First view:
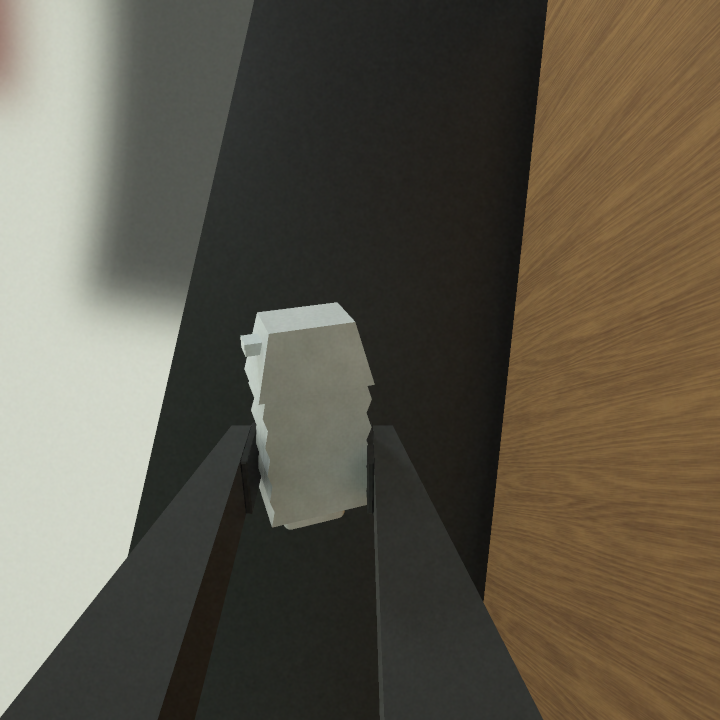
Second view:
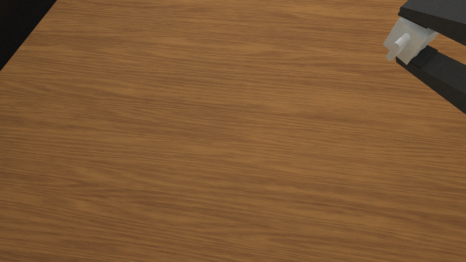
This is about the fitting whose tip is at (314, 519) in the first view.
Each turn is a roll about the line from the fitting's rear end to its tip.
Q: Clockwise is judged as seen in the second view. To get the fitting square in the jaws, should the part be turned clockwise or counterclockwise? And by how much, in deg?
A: counterclockwise, 20°

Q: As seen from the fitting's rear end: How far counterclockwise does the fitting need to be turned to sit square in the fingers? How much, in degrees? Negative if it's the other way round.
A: -20

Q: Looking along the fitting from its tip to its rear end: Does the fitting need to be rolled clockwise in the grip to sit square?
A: no

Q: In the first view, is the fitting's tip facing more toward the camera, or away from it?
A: away

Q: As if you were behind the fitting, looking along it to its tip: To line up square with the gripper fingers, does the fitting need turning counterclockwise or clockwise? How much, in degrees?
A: clockwise, 20°
